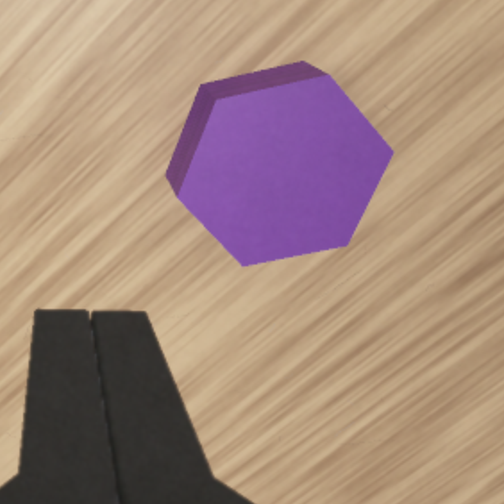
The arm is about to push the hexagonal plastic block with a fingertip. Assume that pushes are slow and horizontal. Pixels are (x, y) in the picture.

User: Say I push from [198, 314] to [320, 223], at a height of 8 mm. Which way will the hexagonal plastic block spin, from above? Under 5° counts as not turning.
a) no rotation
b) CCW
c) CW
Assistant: b
